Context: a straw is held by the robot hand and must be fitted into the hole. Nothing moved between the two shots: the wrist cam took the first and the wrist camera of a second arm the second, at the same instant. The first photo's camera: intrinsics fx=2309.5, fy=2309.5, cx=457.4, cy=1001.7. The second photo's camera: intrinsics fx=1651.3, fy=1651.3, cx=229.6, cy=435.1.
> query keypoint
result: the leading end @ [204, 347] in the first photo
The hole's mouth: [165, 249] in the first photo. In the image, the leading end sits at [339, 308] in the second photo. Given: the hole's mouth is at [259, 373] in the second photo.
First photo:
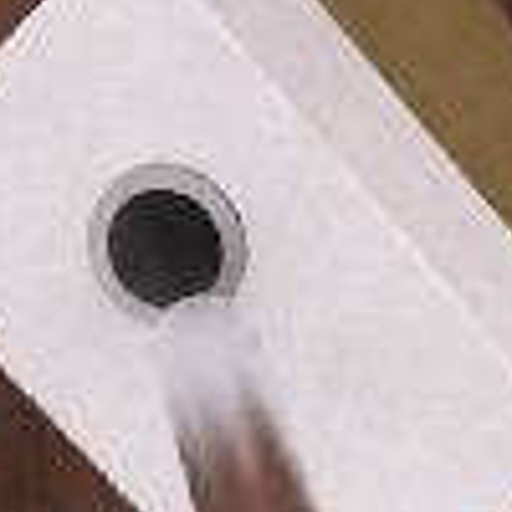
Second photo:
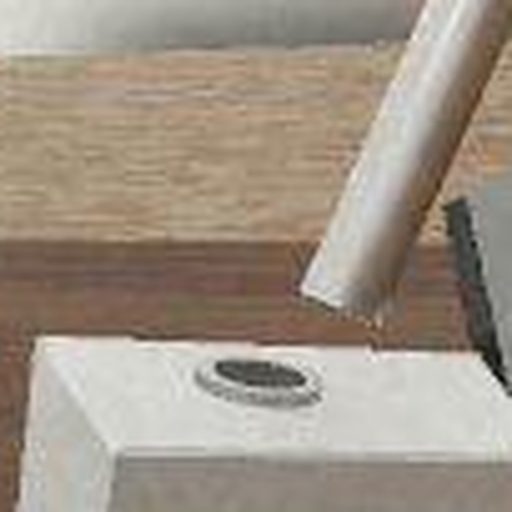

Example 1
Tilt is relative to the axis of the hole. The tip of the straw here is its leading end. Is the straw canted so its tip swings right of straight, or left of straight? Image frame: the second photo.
Left
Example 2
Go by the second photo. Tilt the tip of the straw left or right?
Right
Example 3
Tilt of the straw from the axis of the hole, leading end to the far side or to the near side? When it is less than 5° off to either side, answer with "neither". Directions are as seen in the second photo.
Near side
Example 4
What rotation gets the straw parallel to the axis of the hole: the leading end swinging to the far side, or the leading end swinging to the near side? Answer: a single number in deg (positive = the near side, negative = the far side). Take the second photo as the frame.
-14
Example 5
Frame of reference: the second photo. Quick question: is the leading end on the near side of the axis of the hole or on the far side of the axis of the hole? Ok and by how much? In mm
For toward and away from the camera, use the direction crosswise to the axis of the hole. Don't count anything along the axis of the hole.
Far side, 2 mm
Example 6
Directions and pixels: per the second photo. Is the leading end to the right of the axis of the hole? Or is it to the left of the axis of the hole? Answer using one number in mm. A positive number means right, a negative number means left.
7
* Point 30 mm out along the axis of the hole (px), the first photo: [77, 353]
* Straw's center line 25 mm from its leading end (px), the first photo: [254, 500]
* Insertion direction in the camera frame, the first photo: [0.09, -0.52, 0.85]
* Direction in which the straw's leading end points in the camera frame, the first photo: [-0.22, -0.64, 0.74]
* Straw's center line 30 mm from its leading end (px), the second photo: [465, 24]
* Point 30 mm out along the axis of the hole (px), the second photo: [305, 67]
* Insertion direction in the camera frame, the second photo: [-0.14, 0.94, 0.32]
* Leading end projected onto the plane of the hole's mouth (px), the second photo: [327, 378]
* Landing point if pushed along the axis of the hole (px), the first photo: [220, 323]
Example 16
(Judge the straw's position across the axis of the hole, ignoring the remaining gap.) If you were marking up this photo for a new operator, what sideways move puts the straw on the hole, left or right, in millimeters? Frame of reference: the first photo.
Left, 4 mm
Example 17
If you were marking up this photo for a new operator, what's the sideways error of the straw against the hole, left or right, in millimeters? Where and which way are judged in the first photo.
Right, 4 mm
